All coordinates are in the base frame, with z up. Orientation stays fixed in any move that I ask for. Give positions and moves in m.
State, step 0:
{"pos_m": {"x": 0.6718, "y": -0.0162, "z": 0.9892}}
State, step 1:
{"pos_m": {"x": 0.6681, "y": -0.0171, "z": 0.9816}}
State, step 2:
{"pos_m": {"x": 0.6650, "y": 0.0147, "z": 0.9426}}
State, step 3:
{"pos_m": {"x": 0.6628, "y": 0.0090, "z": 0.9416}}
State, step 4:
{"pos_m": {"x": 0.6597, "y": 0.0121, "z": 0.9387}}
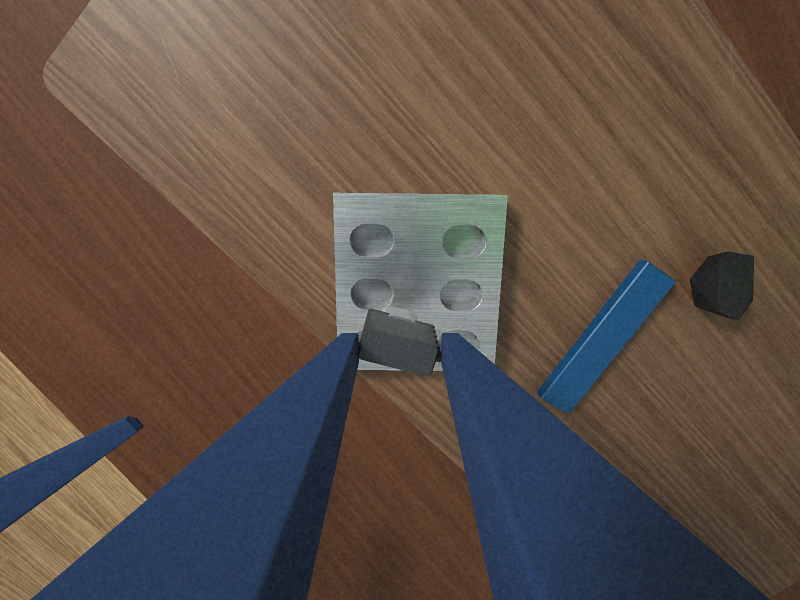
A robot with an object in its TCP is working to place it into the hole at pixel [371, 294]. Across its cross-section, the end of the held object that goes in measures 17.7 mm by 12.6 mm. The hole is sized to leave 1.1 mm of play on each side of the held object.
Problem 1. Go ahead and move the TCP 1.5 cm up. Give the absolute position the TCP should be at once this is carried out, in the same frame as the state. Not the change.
{"x": 0.6597, "y": 0.0121, "z": 0.9537}

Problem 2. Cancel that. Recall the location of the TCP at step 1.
{"x": 0.6681, "y": -0.0171, "z": 0.9816}
